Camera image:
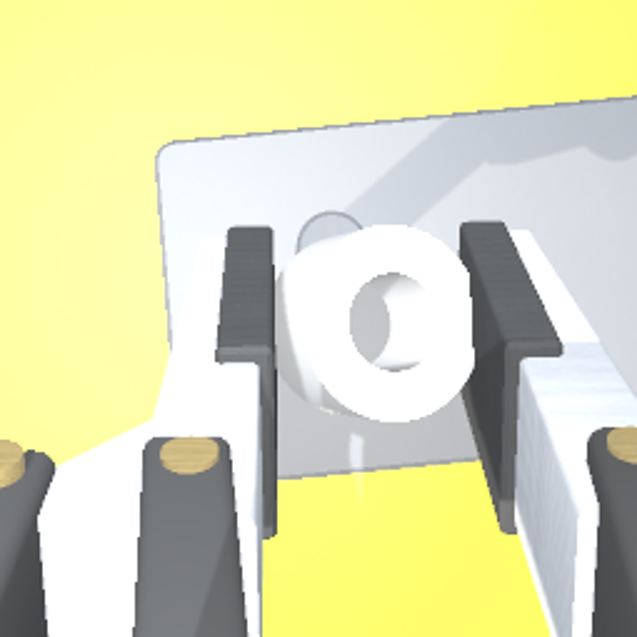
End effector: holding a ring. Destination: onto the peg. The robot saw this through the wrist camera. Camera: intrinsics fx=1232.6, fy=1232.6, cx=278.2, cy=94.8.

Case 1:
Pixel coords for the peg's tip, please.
(332,246)
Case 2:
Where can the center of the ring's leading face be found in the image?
(349,324)
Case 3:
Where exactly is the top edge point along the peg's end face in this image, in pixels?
(332,214)
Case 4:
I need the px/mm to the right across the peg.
8.1
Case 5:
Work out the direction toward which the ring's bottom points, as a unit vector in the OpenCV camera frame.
[-0.30, 0.19, 0.93]
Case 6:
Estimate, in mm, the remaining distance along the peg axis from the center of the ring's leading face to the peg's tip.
Can't tell exactly when looking along the axis: probably 0 to 16 mm. A look from the side would help.
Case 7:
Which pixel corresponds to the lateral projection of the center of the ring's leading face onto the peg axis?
(334,243)
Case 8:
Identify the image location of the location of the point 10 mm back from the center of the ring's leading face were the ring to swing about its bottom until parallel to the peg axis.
(353,323)
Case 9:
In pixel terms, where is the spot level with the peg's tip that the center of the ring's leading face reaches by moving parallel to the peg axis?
(347,324)
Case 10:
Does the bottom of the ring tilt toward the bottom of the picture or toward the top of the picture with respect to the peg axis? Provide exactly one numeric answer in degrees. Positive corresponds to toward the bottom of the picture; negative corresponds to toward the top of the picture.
1
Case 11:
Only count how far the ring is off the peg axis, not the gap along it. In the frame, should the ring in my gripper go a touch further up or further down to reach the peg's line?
up
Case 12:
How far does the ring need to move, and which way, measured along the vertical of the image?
9.5 mm toward the top
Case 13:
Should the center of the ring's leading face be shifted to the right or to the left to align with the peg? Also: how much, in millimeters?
1.7 mm left
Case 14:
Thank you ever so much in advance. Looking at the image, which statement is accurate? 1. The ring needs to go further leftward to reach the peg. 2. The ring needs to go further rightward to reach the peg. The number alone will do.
1
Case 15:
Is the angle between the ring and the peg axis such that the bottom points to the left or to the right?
Left
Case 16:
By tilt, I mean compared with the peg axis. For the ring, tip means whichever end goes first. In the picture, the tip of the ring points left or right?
left
